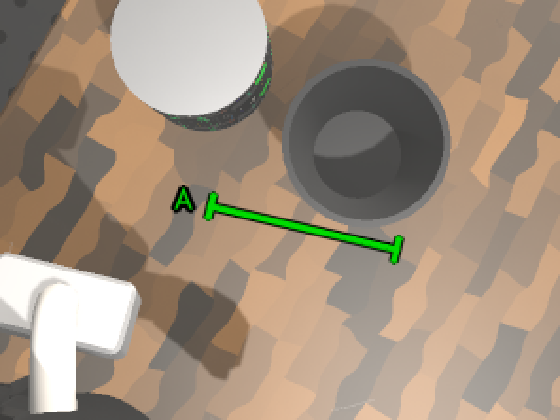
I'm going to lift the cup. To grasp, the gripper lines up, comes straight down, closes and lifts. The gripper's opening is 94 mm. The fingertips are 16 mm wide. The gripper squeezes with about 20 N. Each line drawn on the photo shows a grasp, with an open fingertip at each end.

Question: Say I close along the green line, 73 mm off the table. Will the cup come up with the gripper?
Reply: No
